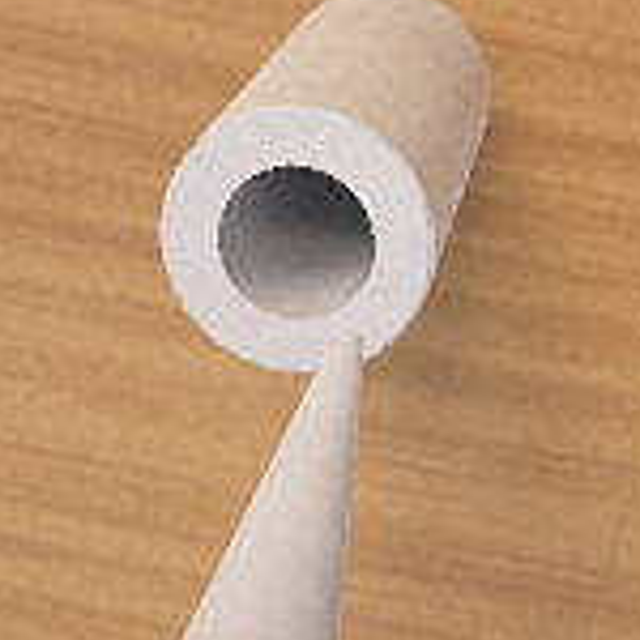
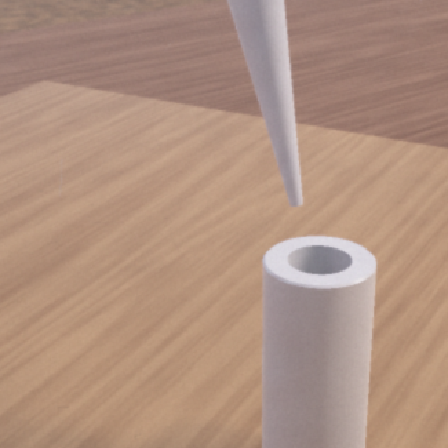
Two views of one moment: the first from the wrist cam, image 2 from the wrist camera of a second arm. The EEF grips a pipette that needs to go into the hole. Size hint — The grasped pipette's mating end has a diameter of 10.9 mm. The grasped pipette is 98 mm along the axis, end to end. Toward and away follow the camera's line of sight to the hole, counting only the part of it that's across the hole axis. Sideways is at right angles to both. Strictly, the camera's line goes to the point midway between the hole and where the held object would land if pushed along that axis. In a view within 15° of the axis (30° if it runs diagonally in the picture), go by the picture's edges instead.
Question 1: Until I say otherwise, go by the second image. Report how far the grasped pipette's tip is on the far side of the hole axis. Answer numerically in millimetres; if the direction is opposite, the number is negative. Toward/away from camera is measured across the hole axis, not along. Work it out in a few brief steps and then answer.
The second image: tip at x=296, y=204, hole at x=319, y=259
The first image: tip at x=349, y=342, hole at x=295, y=243
Let g be the gap along the axis, d the offset away from the second image's camera, and s the offset to the right in the second image
s ≈ -4.4 mm
In the second image it looks 9.3 mm out along the axis: 0.89 g + 0.45 d + 0.01 s = 9.3
In the first image it looks 6.5 mm across the axis (right is positive): -0.72 d - 0.69 s = 6.5
Solving: g = 12.9 mm, d = -4.8 mm
Answer: -4.8
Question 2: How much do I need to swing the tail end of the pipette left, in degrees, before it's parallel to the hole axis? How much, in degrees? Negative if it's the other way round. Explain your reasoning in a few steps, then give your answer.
Tip at x=296, y=204
30 mm back along its center line: x=262, y=30
If it were straight, that would be at x=300, y=29
The difference has a component of 38.7 px left
At about 6.29 px/mm, that's 38.7 / 6.29 = 6.2 mm
Its tail end leans asin(6.2 / 30) = 12° that way, so its tip points right
Answer: -12
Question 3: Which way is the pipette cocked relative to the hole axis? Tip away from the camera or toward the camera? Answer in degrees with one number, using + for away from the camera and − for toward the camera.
-4
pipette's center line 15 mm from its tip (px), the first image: x=313, y=466
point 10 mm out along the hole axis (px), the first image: x=272, y=283
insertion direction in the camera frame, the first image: [-0.03, -0.15, 0.99]
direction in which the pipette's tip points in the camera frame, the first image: [0.00, -0.36, 0.93]
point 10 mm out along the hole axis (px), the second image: x=321, y=209
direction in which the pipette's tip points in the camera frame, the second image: [0.18, 0.92, 0.34]
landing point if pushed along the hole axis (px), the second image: x=294, y=271
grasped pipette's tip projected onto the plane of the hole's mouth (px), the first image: x=374, y=285
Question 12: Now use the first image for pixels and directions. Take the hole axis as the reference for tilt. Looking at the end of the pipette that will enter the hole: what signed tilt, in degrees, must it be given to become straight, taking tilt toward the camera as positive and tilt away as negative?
-12°
